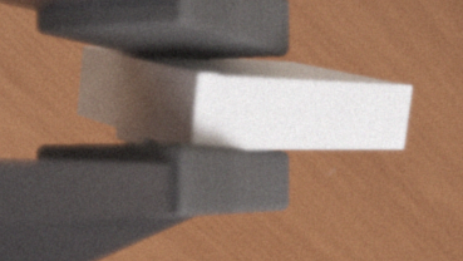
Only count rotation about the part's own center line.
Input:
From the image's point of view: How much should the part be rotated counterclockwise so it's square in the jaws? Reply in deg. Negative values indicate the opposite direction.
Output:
+12
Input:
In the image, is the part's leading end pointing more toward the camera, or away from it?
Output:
Away
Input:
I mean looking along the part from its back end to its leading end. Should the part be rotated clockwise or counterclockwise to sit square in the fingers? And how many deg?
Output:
12° counterclockwise
